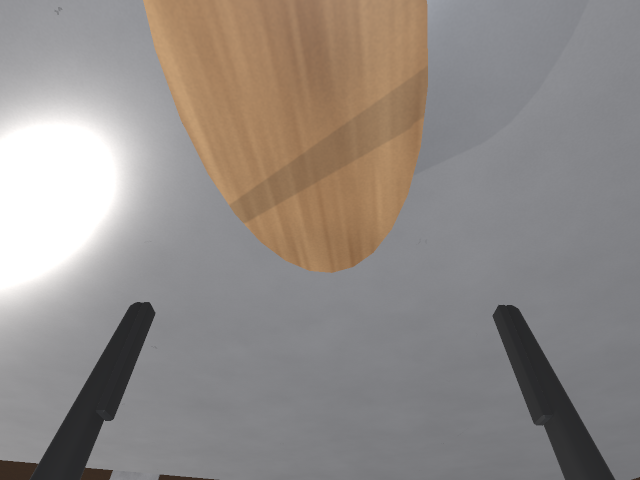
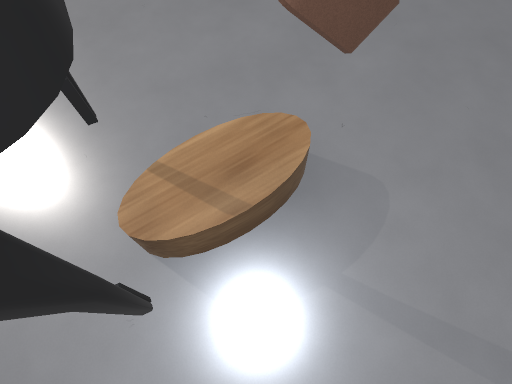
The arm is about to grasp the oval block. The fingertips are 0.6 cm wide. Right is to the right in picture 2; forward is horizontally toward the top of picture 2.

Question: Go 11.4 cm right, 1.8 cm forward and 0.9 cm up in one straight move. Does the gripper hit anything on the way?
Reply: No.
